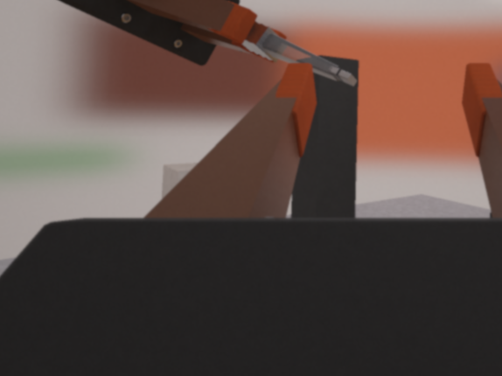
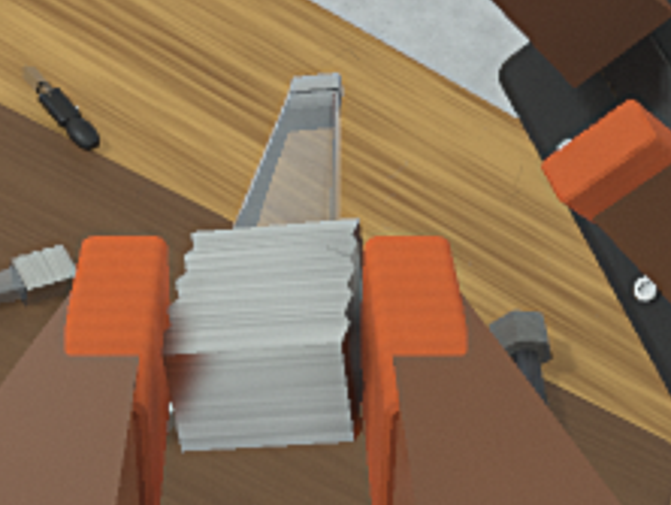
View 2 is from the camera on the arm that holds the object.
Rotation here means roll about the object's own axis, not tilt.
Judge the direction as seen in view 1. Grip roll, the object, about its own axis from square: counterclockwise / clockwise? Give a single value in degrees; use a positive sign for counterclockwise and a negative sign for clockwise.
-8.2
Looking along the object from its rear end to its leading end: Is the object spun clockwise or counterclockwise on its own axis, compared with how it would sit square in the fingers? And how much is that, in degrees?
8.2° counterclockwise
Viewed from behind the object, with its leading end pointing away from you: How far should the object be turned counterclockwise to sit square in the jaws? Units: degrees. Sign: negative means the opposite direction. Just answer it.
-8.2
